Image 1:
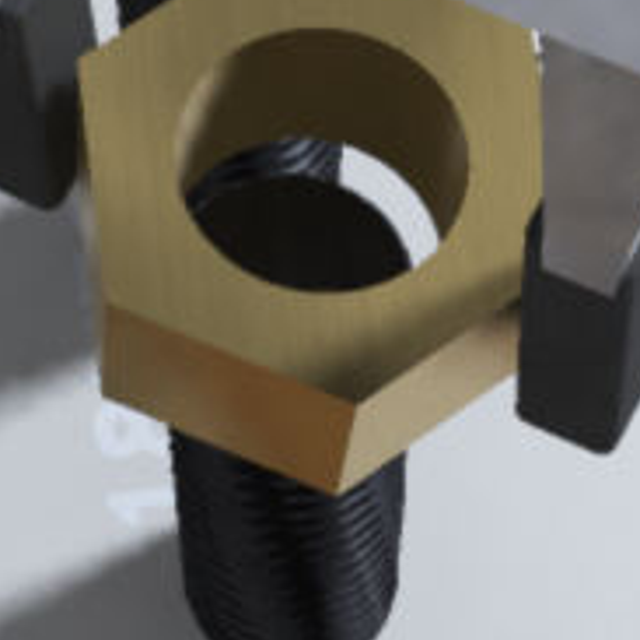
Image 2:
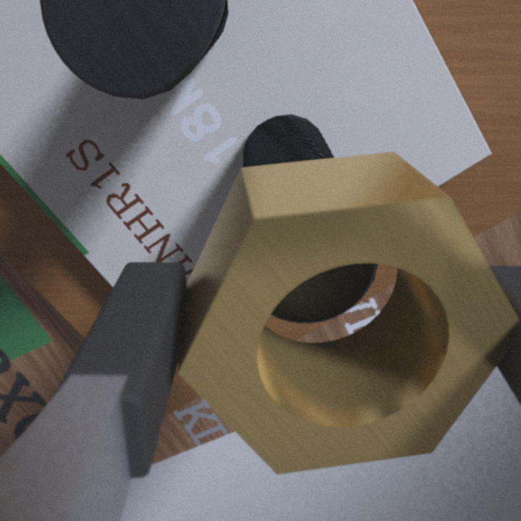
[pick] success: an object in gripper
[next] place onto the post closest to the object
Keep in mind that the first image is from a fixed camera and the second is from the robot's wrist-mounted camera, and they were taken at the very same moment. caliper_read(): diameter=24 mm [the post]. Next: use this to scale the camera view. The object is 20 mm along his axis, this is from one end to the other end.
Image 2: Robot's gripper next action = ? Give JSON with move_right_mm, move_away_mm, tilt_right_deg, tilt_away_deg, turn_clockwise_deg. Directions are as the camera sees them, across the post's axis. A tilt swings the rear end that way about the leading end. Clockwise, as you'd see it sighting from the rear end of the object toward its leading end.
{"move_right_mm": -1.7, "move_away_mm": -0.1, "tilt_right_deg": -5, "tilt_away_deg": -1, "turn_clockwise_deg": 0}

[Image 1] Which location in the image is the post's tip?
[286, 282]

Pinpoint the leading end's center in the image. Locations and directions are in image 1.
[303, 263]

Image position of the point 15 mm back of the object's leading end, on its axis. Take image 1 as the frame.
[316, 187]

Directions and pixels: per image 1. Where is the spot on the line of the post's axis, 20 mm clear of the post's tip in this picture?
[284, 172]

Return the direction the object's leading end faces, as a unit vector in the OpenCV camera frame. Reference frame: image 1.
[-0.03, 0.37, 0.93]

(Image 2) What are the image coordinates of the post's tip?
[308, 266]

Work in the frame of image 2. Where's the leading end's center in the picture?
[321, 277]

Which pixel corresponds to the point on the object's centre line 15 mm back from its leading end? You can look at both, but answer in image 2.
[344, 327]

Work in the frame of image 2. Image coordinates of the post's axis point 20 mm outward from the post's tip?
[322, 331]

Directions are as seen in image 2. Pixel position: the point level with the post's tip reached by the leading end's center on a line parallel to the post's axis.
[318, 264]

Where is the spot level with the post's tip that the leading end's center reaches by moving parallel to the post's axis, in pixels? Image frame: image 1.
[303, 287]

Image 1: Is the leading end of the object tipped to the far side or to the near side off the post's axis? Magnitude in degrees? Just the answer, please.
3° to the far side

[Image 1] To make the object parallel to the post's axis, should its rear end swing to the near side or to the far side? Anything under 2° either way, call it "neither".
Far side
